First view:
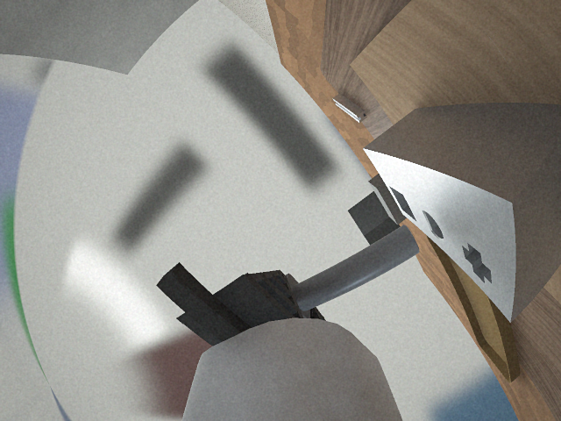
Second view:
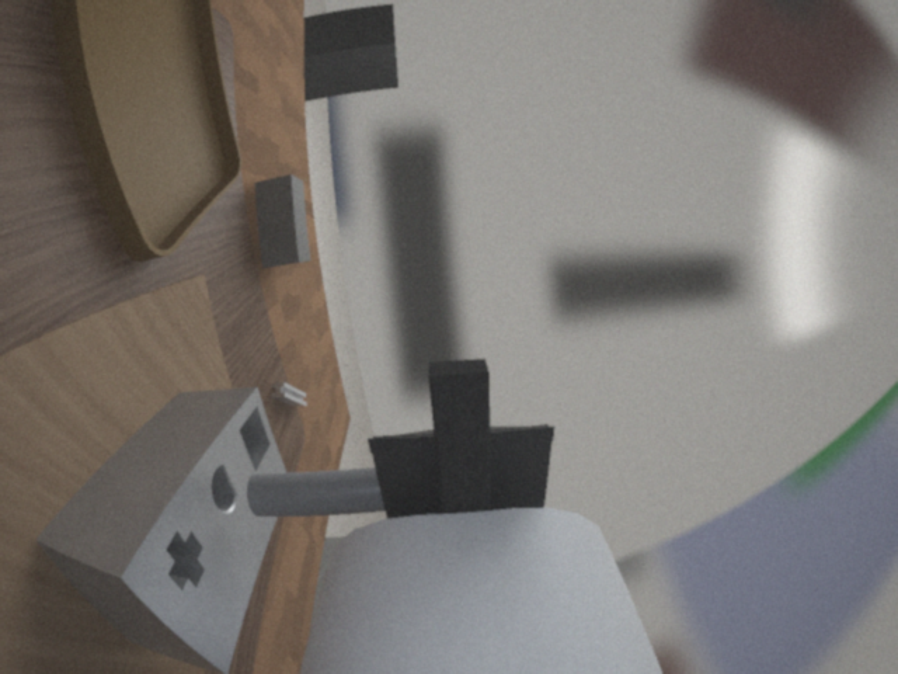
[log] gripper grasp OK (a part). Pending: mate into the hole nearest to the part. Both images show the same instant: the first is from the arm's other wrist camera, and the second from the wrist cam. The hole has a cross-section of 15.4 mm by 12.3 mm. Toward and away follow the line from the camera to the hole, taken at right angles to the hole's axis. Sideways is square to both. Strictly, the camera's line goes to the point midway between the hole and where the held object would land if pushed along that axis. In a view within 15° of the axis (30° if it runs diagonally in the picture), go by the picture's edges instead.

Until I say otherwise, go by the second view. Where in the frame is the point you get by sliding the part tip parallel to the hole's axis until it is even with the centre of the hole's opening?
(227, 494)

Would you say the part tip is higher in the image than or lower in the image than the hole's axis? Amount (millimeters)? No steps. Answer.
2 mm lower

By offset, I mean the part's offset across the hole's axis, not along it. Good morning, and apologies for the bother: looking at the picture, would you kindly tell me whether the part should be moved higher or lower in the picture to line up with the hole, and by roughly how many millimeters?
Higher, by 2 mm

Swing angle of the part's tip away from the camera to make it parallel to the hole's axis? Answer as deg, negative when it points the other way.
5

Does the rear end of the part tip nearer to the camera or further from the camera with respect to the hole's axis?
further

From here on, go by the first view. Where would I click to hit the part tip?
(412, 238)

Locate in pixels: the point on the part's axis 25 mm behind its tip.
(364, 266)

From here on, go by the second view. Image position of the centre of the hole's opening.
(225, 489)

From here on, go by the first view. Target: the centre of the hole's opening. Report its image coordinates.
(432, 225)

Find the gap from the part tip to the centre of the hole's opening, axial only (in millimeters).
11

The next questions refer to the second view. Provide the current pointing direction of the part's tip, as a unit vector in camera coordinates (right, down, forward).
[-0.98, 0.09, -0.17]

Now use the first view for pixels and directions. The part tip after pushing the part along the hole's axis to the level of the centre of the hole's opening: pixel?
(431, 222)

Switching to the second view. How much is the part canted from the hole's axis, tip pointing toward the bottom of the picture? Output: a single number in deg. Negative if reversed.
1

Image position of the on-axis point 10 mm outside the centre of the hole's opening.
(249, 490)

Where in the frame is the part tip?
(255, 495)

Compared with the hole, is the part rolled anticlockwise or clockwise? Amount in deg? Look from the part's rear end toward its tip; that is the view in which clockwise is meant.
0°

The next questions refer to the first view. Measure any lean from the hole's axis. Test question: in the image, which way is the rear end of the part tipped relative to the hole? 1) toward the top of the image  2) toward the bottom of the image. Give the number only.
1

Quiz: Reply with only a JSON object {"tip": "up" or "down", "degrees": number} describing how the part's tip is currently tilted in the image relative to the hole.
{"tip": "down", "degrees": 5}
